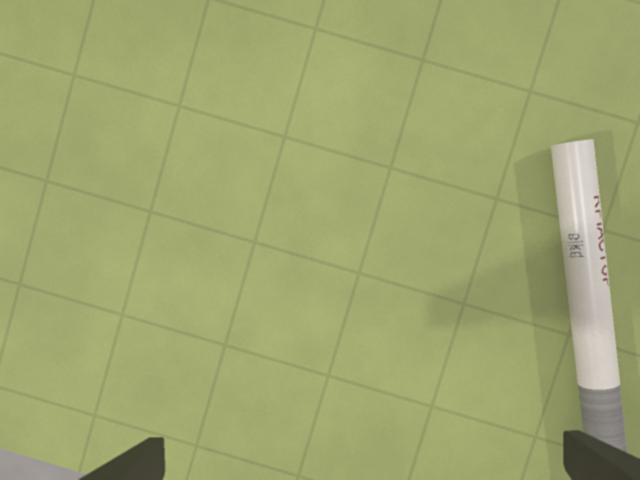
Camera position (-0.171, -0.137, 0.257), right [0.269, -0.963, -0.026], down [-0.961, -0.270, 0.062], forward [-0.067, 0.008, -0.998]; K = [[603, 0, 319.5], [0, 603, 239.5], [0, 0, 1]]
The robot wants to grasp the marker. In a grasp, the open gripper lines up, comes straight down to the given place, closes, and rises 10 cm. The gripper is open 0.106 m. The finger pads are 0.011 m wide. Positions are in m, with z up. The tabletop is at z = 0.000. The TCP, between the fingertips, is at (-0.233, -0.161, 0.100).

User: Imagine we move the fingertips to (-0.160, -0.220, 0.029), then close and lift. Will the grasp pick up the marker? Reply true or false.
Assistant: false

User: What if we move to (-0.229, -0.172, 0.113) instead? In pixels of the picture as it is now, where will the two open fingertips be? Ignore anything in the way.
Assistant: (195, 472) and (629, 466)

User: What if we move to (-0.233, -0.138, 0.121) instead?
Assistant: (44, 464) and (499, 457)

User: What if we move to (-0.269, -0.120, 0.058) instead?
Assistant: (55, 467) and (365, 463)

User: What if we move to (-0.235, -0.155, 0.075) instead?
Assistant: (166, 418) and (508, 413)

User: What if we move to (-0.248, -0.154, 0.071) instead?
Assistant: (155, 453) and (490, 448)
